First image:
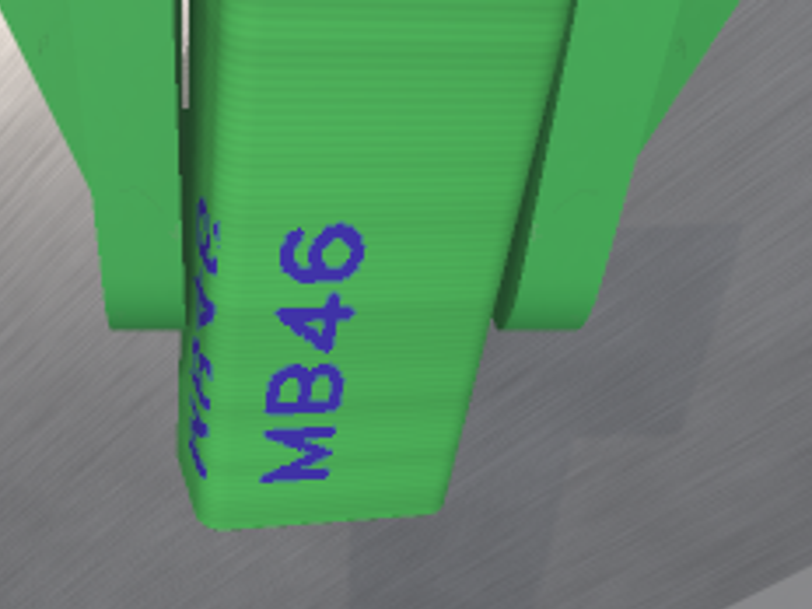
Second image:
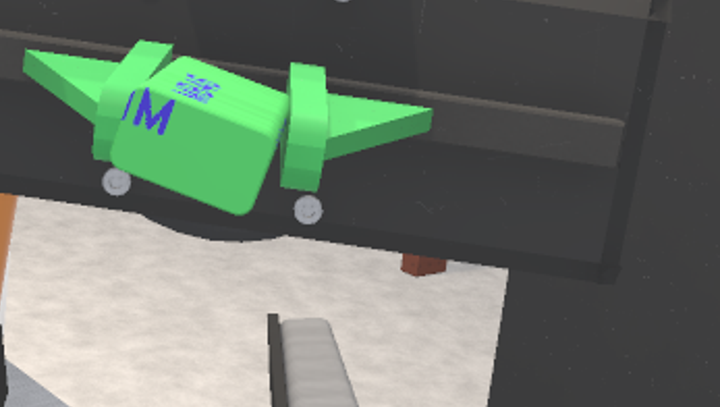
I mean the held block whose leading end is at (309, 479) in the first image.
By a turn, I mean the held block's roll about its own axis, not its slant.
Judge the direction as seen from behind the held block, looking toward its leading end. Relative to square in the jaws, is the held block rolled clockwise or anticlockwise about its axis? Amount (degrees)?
12° anticlockwise
